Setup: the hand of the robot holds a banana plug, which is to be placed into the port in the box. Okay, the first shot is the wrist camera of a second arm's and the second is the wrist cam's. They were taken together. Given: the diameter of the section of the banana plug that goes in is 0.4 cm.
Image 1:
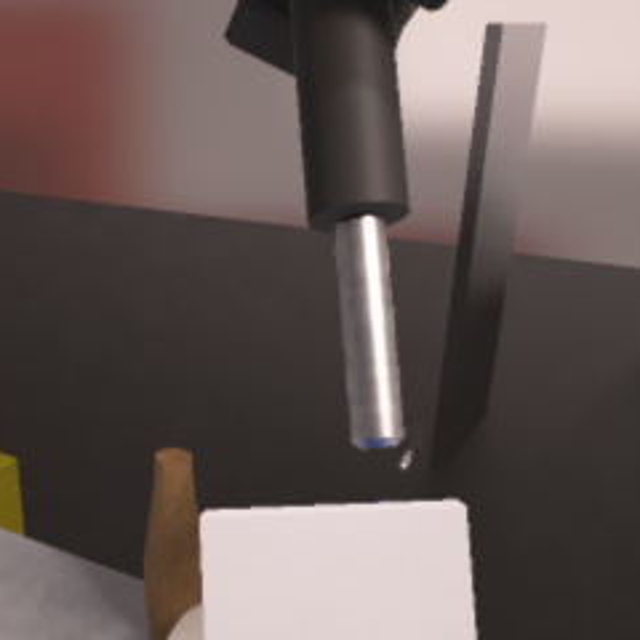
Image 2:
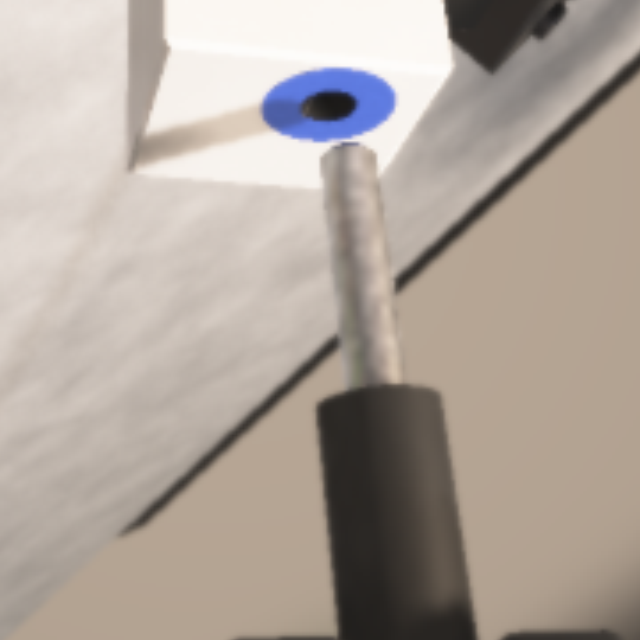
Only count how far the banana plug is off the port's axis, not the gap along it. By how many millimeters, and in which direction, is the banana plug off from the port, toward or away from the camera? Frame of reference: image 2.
1 mm toward the camera
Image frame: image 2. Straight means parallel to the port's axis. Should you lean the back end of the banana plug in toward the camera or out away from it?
toward
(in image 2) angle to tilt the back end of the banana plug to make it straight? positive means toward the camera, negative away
+2°
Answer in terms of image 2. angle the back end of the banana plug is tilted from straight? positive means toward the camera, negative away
-2°
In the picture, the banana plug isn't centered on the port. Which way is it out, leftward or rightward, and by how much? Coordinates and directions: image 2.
Rightward, 1 mm
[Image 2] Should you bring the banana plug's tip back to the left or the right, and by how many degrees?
The right, 2°
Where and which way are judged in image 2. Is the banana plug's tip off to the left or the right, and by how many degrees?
The left, 2°
